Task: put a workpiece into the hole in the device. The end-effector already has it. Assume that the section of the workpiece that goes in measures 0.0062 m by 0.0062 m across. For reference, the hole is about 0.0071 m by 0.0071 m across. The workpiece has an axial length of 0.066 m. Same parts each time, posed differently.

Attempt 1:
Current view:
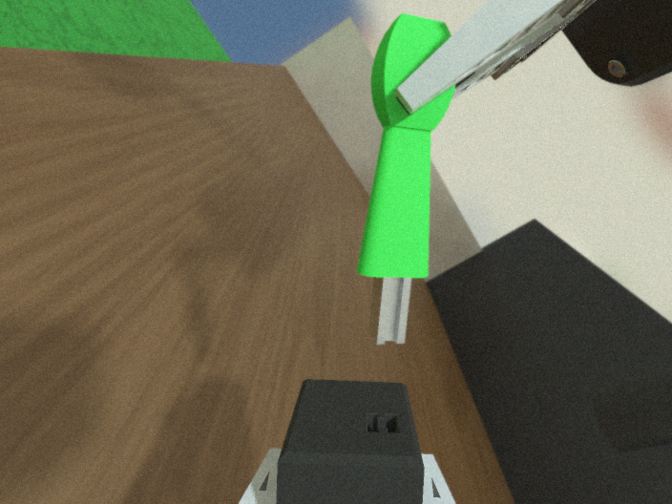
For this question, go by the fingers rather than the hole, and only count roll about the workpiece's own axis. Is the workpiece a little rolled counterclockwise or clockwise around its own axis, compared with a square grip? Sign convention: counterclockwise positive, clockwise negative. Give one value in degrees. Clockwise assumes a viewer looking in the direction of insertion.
16
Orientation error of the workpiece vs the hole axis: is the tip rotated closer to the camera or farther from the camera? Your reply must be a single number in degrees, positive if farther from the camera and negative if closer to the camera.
2
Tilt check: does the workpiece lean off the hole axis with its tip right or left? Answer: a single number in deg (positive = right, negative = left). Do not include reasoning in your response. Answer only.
-3
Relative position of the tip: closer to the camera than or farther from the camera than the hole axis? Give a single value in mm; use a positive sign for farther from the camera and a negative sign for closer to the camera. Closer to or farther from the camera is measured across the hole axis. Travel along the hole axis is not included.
-3.3
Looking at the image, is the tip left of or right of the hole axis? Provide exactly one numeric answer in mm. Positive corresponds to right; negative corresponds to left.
-0.2
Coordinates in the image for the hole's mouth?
[382, 422]

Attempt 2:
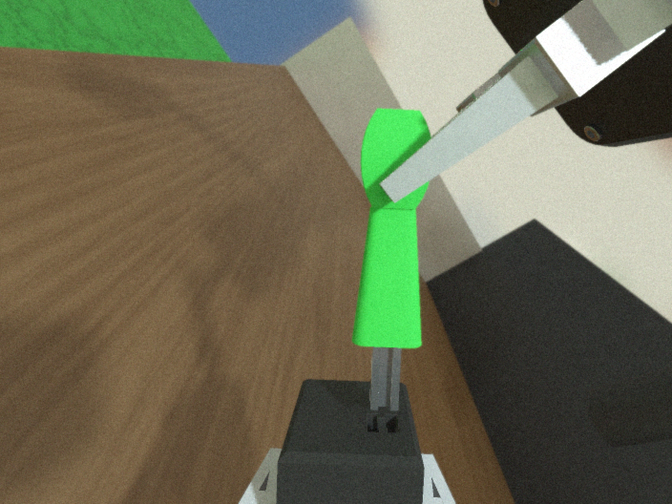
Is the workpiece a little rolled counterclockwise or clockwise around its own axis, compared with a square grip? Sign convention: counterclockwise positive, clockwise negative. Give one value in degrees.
0
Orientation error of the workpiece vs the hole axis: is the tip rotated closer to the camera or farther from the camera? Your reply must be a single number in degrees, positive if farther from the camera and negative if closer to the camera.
0
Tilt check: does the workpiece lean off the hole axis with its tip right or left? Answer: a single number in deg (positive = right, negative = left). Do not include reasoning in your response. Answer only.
0
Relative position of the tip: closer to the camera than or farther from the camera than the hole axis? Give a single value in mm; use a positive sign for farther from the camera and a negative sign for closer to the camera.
0.0
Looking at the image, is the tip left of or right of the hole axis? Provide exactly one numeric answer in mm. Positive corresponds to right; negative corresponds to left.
0.0
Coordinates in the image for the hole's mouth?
[382, 422]

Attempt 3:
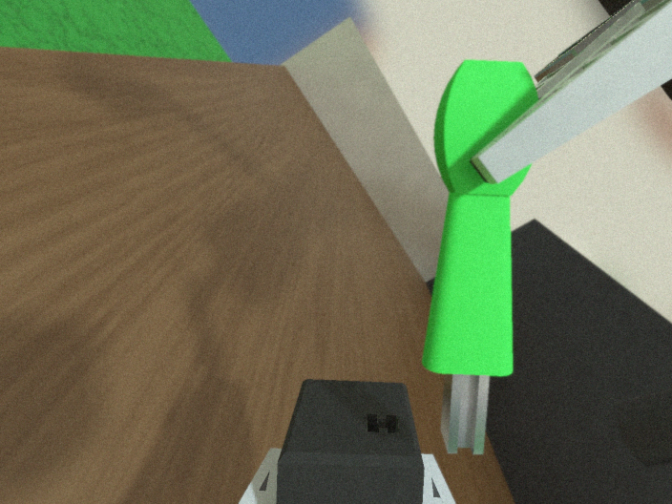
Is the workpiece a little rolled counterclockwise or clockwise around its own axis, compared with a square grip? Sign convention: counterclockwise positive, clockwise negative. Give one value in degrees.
0
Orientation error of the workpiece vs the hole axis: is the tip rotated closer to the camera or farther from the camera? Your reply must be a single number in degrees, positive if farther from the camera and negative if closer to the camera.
2
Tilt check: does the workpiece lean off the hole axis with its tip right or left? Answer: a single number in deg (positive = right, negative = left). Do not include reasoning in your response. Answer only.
0
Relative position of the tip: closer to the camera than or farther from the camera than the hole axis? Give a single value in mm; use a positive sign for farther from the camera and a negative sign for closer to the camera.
-16.6
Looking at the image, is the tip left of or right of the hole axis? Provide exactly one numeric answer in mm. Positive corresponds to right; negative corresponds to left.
15.9
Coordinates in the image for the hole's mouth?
[382, 422]

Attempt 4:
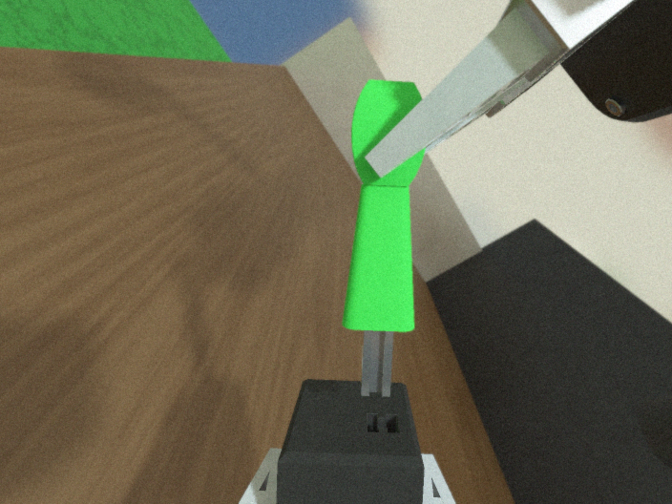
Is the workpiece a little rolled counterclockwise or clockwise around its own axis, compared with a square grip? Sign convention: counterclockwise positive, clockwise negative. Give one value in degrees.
8
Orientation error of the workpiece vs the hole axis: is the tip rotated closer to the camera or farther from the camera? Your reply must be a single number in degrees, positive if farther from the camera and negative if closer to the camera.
1
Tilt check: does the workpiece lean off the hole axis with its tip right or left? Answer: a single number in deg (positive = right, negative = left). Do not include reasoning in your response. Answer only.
0
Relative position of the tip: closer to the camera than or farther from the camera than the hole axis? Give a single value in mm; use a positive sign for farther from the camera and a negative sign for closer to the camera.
-3.1
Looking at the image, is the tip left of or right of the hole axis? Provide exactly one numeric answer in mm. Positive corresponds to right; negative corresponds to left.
-2.1
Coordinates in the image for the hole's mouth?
[382, 422]

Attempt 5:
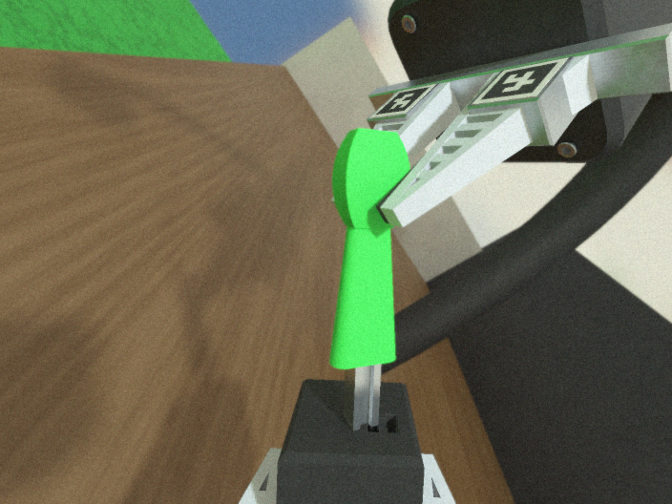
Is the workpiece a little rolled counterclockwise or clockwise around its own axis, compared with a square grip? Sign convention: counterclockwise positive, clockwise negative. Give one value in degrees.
-15
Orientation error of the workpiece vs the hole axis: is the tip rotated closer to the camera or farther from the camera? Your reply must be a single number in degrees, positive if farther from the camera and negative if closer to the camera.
0
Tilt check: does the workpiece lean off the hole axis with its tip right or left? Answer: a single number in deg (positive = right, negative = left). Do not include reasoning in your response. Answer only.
0
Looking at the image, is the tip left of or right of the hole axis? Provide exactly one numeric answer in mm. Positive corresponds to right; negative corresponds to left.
-5.1
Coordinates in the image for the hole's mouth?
[382, 422]

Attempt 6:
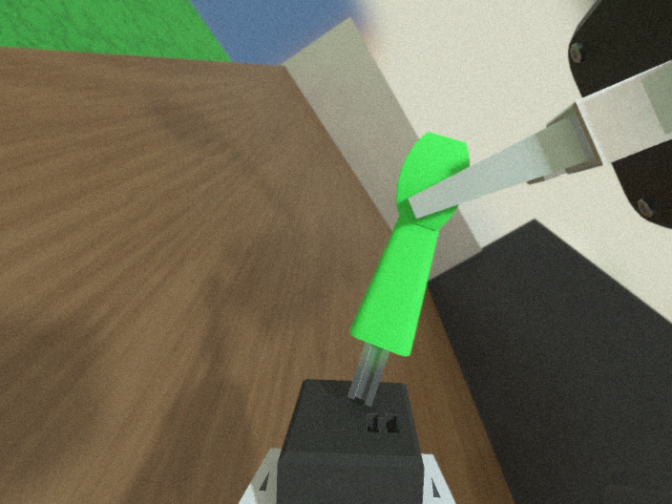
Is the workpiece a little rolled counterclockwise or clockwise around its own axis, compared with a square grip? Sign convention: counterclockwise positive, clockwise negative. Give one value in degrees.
0
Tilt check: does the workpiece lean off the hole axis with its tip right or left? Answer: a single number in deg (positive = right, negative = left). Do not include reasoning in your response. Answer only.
-15
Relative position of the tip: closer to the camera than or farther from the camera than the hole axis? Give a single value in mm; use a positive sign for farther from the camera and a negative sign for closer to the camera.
6.6
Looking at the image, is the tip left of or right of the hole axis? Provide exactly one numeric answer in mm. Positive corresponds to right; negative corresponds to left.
-5.3
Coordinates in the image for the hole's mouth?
[382, 422]

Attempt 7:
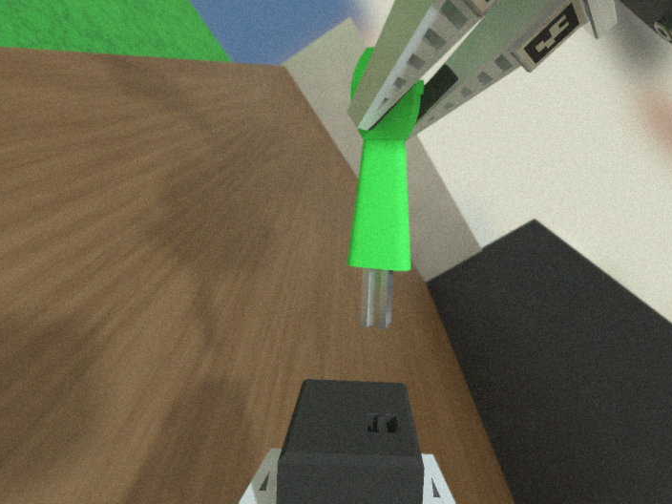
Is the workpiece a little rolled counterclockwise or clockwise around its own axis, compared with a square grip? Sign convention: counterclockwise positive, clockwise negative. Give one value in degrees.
20
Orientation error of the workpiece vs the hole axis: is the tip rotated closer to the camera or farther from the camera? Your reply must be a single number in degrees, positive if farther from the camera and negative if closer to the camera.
0
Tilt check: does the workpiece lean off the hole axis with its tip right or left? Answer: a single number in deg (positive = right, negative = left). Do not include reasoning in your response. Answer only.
0
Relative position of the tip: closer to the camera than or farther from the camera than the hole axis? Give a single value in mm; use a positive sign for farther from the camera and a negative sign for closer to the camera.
7.8
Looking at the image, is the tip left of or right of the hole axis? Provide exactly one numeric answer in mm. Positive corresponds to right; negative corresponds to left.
-2.7
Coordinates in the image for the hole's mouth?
[382, 422]

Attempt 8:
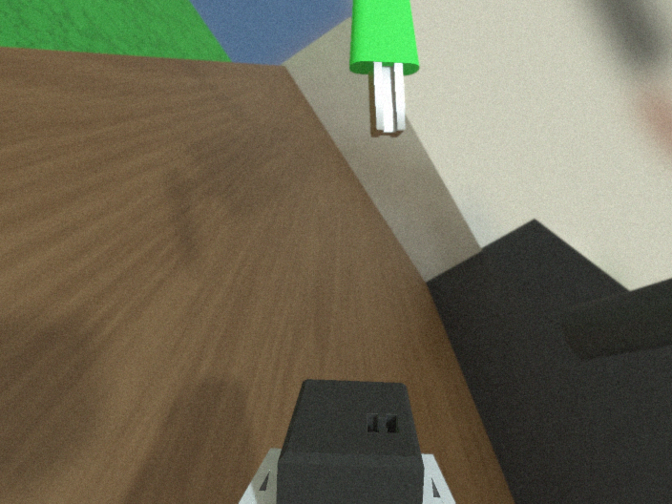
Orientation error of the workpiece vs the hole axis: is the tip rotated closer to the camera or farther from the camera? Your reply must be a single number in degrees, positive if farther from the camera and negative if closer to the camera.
-7
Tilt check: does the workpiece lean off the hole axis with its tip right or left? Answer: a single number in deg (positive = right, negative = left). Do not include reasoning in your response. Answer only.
5
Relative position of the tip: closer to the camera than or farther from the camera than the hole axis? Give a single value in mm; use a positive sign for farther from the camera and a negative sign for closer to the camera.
-0.3
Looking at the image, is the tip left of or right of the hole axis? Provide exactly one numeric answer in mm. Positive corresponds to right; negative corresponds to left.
-2.0
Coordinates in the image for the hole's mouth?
[382, 422]
